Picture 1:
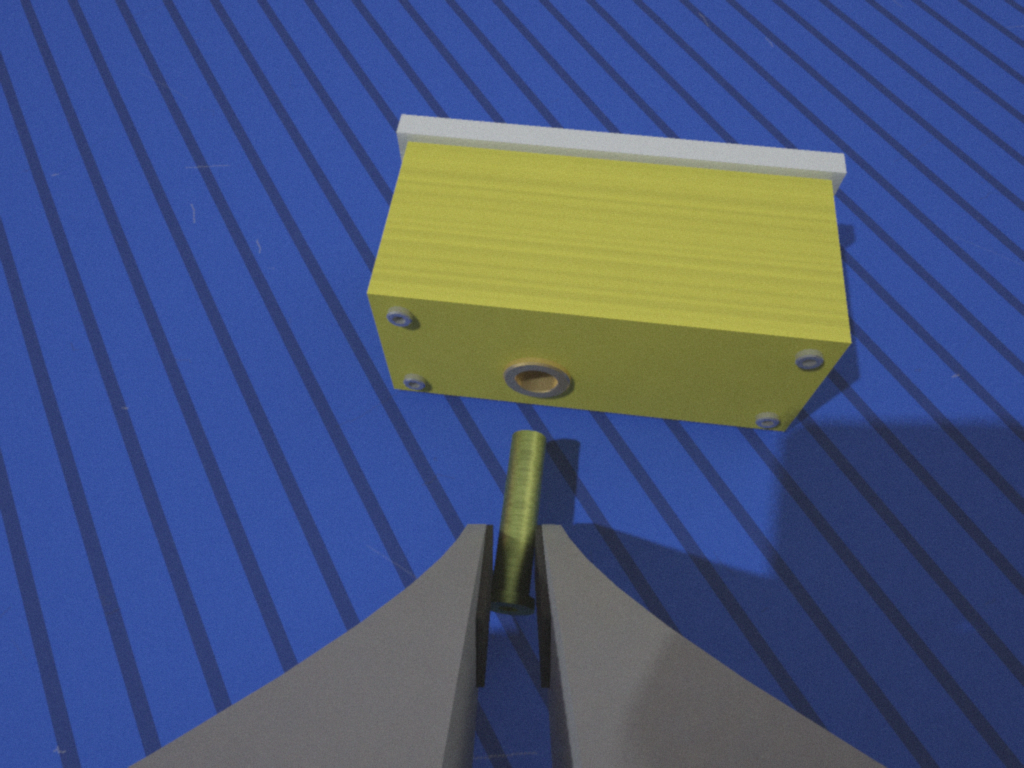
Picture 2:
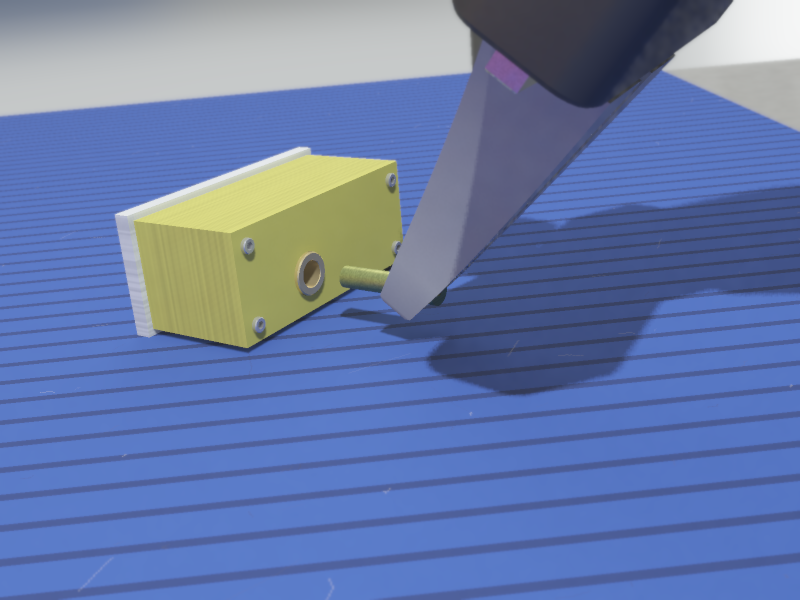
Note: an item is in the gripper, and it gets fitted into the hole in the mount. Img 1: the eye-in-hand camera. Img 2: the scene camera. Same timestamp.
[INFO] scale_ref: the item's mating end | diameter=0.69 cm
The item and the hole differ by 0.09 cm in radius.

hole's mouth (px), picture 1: [536, 381]
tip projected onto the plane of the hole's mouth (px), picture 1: [536, 380]
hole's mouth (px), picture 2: [312, 273]
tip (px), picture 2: [346, 276]
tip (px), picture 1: [529, 437]
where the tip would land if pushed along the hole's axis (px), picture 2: [311, 271]
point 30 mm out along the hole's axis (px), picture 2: [391, 285]
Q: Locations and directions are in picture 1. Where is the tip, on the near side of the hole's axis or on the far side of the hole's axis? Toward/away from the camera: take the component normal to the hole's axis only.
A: near side
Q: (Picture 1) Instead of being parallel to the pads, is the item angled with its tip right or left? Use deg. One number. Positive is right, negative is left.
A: 7
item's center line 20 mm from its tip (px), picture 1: [517, 535]
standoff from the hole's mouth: 13.3 mm
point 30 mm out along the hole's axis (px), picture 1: [519, 519]
